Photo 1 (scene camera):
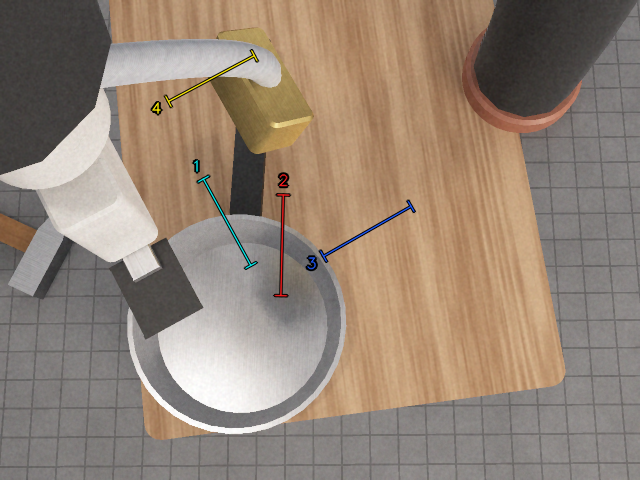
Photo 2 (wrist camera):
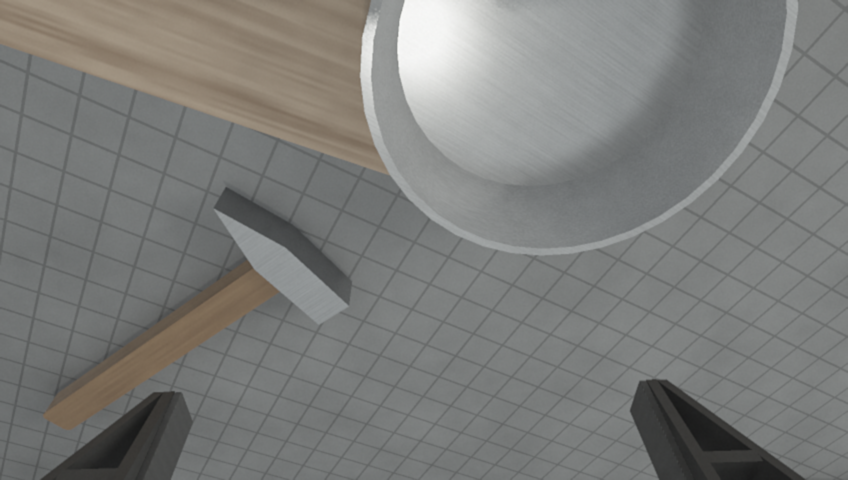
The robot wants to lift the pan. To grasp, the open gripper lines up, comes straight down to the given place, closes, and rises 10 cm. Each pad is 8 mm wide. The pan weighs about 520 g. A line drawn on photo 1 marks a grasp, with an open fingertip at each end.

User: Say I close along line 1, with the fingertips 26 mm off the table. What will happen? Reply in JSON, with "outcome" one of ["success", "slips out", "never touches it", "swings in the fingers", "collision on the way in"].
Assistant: {"outcome": "swings in the fingers"}
